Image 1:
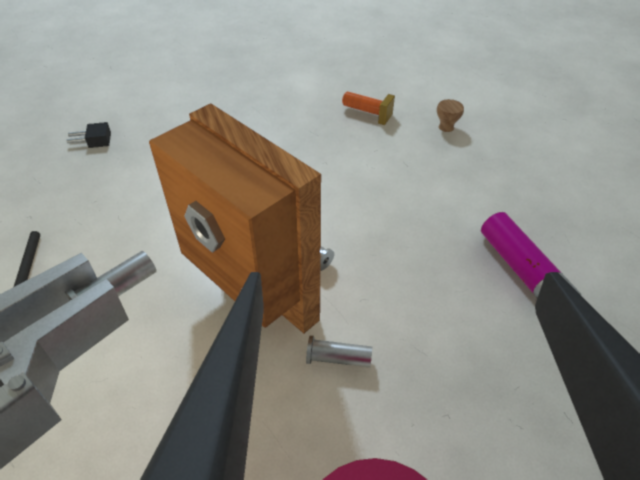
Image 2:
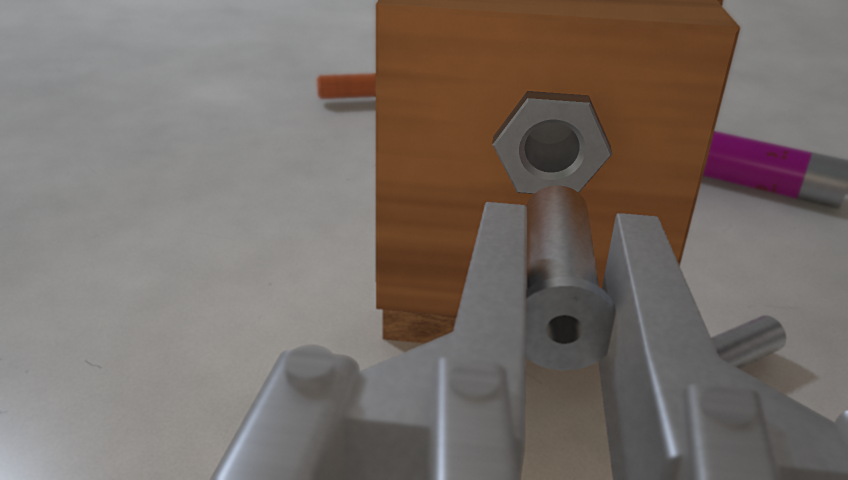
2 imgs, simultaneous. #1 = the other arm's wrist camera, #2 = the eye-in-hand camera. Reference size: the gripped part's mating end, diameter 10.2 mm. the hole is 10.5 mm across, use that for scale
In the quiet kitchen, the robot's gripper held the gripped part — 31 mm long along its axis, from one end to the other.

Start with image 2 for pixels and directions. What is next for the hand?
It's lined up and straight, so push it straight in.
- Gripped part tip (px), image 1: (148, 261)
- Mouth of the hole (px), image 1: (200, 229)
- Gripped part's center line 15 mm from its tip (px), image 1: (114, 282)
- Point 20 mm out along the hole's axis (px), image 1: (159, 255)
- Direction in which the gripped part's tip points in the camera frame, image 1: [0.70, -0.53, 0.48]
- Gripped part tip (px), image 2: (556, 213)
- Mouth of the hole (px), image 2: (552, 150)
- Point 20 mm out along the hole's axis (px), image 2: (555, 199)
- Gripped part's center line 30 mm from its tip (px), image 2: (564, 325)
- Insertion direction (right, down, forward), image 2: [0.12, -0.52, 0.85]
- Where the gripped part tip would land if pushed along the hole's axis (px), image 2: (552, 150)
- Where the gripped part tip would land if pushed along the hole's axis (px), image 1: (200, 229)
